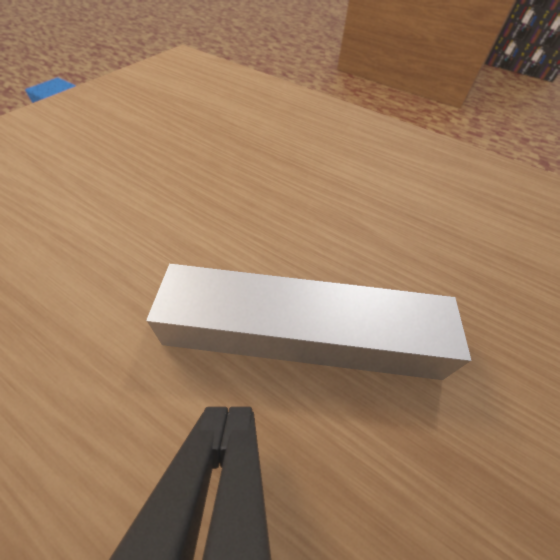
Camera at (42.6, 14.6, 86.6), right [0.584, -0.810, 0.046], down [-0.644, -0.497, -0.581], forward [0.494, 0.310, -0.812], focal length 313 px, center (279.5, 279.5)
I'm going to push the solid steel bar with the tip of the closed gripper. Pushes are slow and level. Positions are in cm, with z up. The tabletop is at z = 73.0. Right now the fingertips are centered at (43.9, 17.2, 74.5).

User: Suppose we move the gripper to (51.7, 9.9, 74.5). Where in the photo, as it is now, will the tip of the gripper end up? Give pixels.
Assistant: (488, 365)

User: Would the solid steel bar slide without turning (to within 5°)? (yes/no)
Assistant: yes

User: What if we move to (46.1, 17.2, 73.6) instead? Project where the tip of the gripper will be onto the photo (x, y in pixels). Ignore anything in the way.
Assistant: (265, 375)

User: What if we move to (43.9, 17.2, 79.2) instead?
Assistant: (211, 369)
